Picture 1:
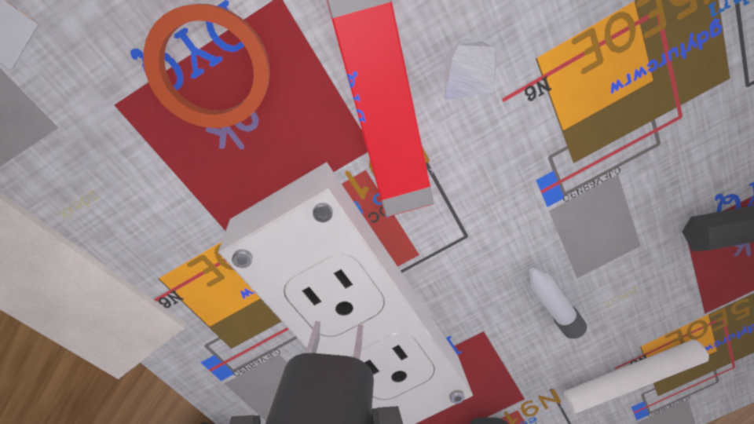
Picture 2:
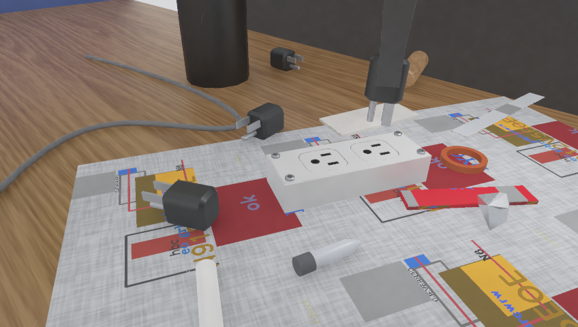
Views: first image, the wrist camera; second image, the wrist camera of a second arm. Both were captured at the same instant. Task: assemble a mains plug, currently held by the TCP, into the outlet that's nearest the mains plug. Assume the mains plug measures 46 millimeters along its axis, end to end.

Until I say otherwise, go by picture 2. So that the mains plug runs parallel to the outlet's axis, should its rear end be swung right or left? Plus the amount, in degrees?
3 degrees left
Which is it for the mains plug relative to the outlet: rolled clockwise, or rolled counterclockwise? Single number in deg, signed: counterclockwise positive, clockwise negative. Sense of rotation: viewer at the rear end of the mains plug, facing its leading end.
-33
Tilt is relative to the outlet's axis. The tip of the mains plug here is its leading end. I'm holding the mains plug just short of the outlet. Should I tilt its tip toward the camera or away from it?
Away from the camera.
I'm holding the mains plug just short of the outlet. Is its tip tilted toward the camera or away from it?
Toward the camera.
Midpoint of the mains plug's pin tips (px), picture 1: (338, 344)
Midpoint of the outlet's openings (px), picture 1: (335, 297)
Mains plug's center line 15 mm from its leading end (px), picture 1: (331, 381)
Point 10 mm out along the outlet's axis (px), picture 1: (336, 316)
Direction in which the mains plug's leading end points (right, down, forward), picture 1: [0.06, -0.39, 0.92]
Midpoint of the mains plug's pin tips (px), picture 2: (378, 122)
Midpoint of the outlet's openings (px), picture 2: (374, 150)
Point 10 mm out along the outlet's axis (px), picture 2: (375, 138)
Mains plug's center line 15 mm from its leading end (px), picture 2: (382, 101)
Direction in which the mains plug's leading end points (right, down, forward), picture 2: [-0.10, 0.92, 0.38]
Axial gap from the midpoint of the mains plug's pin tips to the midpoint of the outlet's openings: 23 mm
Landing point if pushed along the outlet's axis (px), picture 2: (374, 150)
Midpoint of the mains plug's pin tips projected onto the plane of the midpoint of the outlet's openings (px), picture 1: (335, 297)
